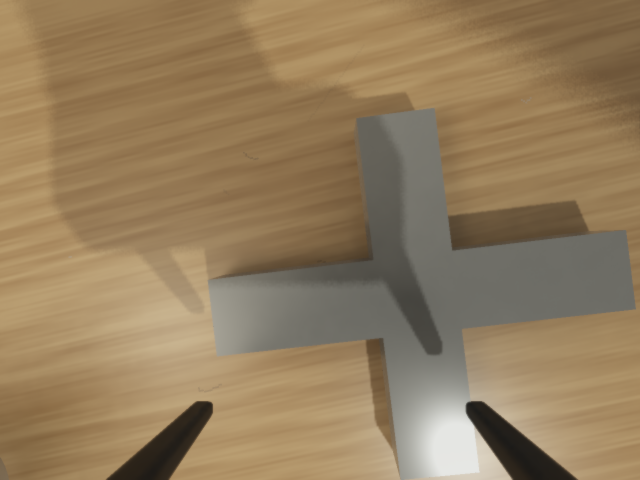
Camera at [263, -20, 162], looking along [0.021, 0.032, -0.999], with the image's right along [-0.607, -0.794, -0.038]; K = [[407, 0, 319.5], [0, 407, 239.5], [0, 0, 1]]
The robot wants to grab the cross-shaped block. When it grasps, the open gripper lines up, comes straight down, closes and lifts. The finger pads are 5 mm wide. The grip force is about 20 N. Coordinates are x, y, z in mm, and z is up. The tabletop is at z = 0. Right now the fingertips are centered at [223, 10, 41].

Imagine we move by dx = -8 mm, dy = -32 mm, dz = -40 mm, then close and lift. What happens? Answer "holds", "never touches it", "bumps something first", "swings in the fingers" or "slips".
bumps something first
